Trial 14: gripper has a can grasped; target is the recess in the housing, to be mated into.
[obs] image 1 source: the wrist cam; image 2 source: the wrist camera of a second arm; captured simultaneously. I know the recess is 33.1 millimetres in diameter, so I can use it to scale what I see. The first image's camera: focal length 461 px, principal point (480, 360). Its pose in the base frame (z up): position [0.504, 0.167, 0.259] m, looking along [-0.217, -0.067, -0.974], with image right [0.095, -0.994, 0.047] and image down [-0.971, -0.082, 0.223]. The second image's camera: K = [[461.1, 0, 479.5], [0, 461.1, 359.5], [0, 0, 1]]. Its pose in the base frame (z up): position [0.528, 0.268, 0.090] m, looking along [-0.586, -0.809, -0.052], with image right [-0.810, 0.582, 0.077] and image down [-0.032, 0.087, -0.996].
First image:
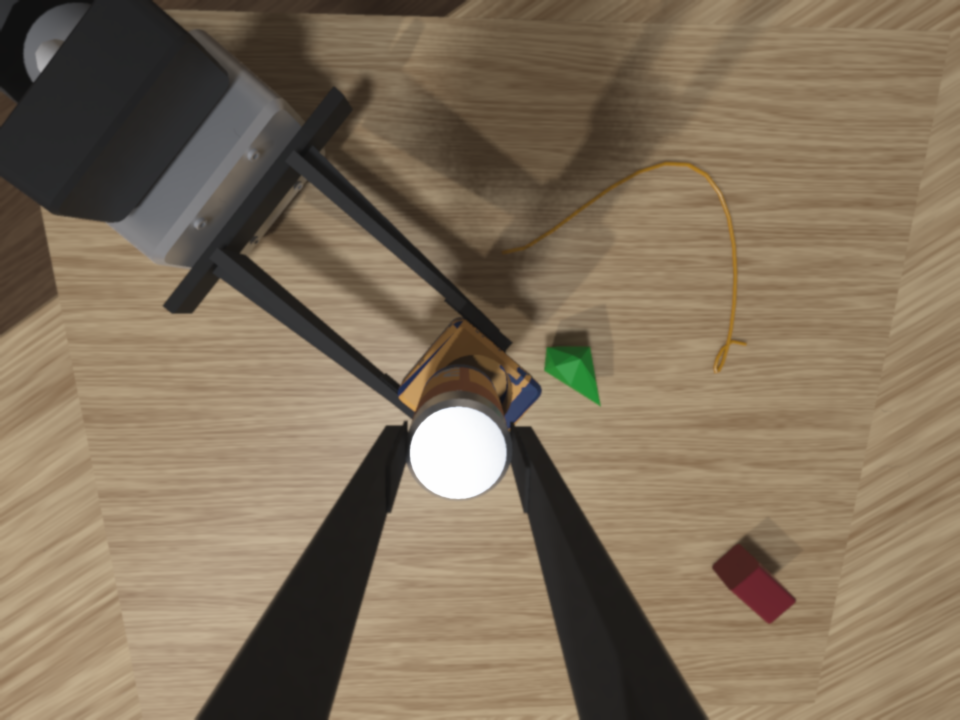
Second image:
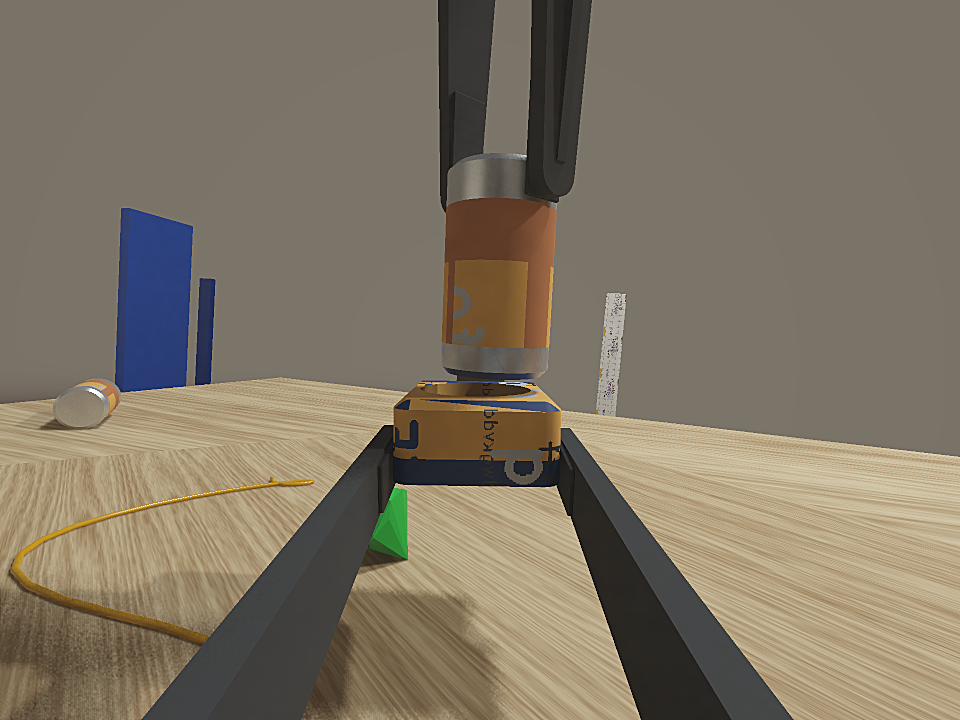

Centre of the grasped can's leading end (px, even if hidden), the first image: (459, 400)
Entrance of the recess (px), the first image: (473, 393)
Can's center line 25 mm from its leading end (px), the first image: (459, 419)
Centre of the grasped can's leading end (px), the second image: (493, 373)
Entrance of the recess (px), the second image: (475, 388)
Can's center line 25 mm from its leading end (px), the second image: (497, 287)
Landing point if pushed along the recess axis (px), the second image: (493, 390)
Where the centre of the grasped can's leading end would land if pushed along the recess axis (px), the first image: (459, 397)
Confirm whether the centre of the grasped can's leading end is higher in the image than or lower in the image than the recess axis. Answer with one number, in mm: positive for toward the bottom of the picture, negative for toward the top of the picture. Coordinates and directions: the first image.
1.6
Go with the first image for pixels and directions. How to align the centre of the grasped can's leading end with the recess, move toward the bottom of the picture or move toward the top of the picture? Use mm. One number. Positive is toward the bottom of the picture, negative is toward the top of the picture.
-1.6
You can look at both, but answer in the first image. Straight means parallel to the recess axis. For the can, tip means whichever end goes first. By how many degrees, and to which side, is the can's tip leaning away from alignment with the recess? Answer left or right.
2 degrees, right
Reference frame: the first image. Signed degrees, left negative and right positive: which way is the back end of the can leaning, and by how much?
-2°
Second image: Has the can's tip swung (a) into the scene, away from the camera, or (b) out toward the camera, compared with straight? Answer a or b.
a
